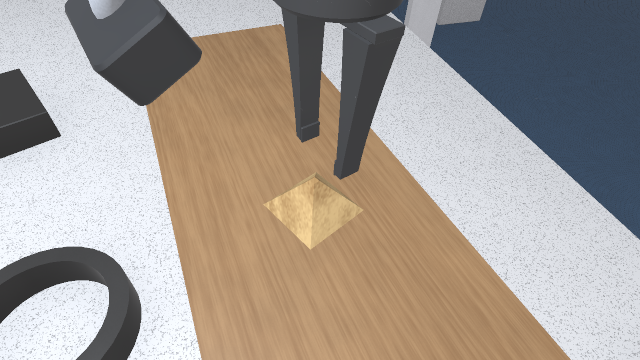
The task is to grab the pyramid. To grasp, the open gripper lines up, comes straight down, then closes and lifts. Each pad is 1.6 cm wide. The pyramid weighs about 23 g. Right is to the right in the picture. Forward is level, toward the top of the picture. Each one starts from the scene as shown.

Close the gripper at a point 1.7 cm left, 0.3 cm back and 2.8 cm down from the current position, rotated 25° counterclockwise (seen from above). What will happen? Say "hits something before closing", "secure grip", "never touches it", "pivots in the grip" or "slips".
hits something before closing

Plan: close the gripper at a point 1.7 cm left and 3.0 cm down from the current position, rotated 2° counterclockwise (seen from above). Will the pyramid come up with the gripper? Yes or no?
No

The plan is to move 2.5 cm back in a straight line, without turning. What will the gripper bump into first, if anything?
Nothing

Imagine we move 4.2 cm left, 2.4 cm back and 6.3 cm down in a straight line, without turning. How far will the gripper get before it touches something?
About 3.4 cm

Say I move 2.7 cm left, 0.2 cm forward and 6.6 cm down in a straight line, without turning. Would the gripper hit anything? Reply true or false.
true
